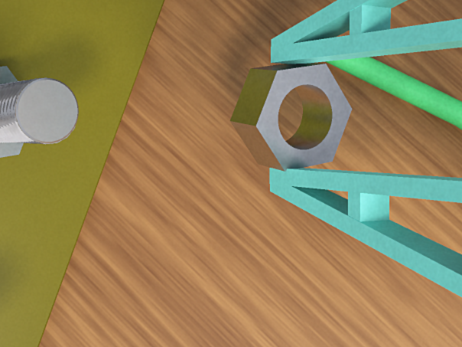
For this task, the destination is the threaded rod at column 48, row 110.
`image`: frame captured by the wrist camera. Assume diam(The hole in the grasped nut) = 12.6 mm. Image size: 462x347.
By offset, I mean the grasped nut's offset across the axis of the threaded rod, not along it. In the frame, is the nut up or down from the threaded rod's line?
It's down from the line in the frame.
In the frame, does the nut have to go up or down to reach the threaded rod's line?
It has to go up in the frame.
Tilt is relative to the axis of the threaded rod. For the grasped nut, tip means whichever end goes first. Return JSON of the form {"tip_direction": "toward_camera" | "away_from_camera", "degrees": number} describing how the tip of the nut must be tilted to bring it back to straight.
{"tip_direction": "toward_camera", "degrees": 3.0}
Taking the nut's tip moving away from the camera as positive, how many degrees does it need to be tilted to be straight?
-3.0°
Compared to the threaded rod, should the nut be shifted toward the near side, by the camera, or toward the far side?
Toward the near side, 47 mm.
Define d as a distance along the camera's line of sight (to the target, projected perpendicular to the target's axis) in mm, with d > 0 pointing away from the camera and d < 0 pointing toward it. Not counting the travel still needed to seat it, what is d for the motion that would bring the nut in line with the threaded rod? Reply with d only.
-47
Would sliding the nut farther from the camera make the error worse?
Yes
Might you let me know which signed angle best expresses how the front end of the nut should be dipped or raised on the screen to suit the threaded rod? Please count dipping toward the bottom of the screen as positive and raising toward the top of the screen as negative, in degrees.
+5.8°
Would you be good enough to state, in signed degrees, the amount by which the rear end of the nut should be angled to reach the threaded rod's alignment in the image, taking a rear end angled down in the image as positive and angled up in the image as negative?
-5.8°
